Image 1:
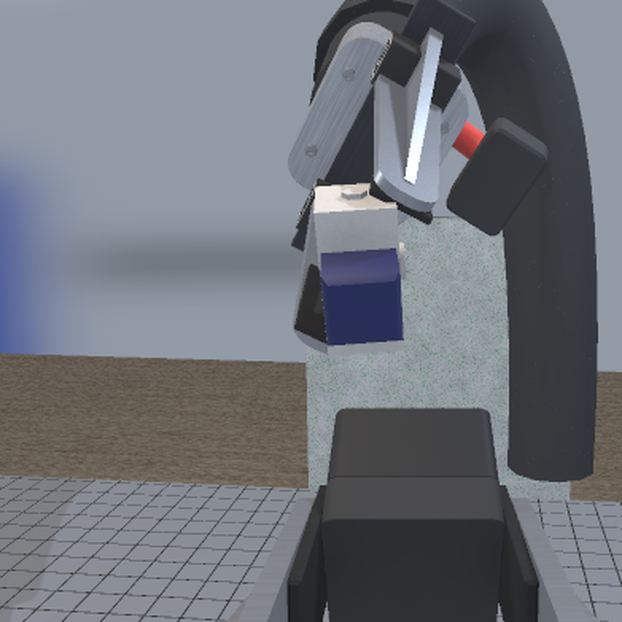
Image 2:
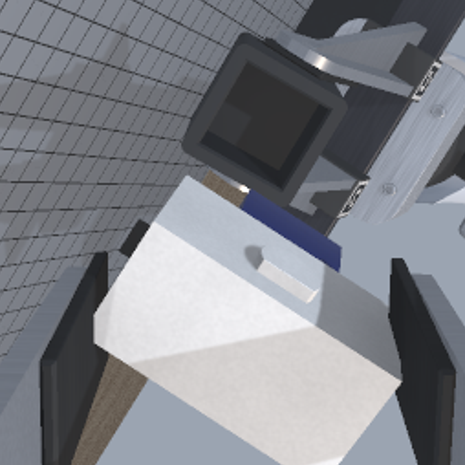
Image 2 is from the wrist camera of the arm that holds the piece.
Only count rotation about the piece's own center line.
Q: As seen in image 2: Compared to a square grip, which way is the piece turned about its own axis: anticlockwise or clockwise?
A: Clockwise

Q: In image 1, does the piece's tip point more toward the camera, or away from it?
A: Toward

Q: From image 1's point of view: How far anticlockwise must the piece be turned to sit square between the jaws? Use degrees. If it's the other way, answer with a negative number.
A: -31
